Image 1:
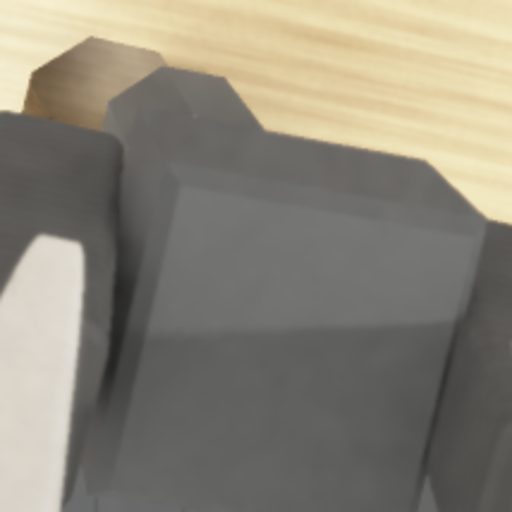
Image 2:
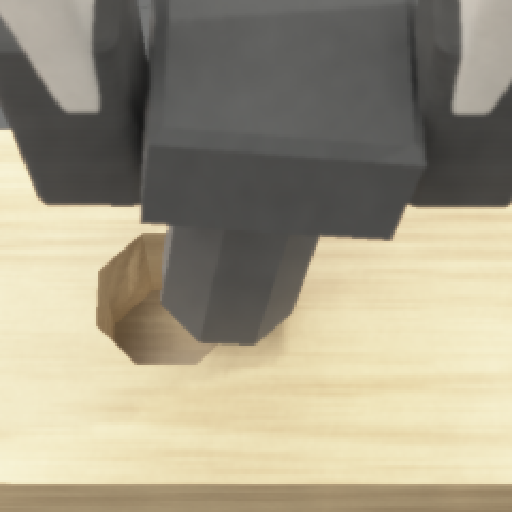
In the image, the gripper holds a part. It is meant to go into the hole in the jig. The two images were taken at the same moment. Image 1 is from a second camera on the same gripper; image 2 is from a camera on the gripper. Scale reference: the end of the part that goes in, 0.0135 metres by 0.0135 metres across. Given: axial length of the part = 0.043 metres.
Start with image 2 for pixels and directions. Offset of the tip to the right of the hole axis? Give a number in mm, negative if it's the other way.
6

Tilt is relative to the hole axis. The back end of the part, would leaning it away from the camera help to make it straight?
No

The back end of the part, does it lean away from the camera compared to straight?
Yes

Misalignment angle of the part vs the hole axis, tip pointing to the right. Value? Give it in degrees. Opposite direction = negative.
-9

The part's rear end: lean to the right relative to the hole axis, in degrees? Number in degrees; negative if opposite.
9

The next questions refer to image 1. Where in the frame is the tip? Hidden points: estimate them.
(175, 144)

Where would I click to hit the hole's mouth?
(105, 124)

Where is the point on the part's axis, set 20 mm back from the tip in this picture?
(219, 224)

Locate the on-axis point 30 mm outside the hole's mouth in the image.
(91, 265)

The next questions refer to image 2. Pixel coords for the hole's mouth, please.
(168, 297)

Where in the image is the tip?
(226, 287)

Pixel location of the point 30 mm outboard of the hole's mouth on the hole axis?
(143, 163)

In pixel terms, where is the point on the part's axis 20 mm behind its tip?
(251, 189)

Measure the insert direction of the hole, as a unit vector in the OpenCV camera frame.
[-0.02, 0.39, 0.92]

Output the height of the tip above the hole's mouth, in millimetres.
2

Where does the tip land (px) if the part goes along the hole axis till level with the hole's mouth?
(227, 295)

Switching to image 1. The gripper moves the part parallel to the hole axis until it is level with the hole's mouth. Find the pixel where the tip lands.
(174, 136)

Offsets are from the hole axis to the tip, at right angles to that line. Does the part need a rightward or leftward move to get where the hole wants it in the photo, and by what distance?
Leftward, 6 mm

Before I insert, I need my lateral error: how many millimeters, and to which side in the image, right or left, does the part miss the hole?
6 mm, right
